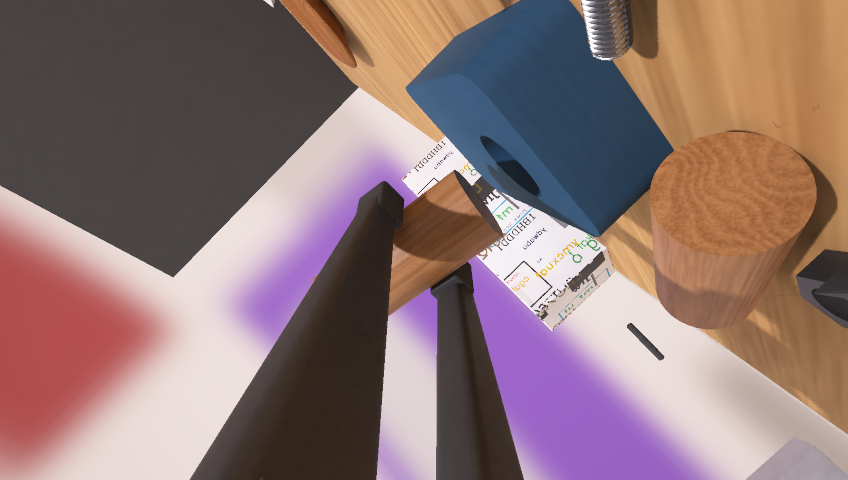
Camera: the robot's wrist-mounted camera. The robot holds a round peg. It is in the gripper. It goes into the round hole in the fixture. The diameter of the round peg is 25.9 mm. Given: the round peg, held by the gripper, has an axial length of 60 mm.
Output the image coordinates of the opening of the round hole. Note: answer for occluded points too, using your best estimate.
(510, 166)

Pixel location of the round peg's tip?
(479, 203)

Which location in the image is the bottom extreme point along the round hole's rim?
(540, 196)

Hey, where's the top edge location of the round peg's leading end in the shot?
(454, 169)

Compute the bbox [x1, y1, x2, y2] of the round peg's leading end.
[453, 169, 503, 236]

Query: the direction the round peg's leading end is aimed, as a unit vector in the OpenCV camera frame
[0.78, -0.57, -0.27]

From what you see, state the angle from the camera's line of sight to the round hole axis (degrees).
79°

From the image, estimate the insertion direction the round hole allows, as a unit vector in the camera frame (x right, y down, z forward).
[0.71, -0.70, -0.06]

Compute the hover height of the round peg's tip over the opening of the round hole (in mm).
15 mm

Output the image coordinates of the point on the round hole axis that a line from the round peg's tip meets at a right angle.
(476, 199)

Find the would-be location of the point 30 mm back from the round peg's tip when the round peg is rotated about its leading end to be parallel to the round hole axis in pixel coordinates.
(411, 269)

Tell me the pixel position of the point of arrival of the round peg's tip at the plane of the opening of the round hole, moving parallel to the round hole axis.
(512, 169)

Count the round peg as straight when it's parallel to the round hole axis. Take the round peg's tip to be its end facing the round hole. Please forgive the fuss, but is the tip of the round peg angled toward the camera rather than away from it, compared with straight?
Yes

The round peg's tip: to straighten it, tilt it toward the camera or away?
Away, by 12°.

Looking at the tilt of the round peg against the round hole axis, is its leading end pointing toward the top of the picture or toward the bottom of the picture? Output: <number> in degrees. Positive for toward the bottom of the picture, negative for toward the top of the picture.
8
